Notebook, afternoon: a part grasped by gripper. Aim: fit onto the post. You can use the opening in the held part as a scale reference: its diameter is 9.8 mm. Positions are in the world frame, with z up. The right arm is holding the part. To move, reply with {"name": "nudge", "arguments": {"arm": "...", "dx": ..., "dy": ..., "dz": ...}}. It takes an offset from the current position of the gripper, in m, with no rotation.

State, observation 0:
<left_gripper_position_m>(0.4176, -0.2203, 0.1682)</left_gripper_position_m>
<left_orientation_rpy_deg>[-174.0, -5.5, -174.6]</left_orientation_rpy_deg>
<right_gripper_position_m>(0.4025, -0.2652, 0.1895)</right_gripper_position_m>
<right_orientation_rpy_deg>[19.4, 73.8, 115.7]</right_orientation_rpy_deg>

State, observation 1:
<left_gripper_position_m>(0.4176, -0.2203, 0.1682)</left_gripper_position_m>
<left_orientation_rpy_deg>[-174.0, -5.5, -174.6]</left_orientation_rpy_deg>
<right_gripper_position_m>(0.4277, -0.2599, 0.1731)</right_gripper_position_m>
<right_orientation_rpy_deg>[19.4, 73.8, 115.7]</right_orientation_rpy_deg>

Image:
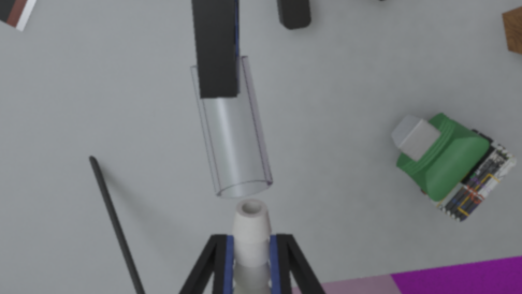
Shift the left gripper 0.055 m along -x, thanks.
{"name": "nudge", "arguments": {"arm": "left", "dx": -0.0550, "dy": 0.0000, "dz": 0.0000}}
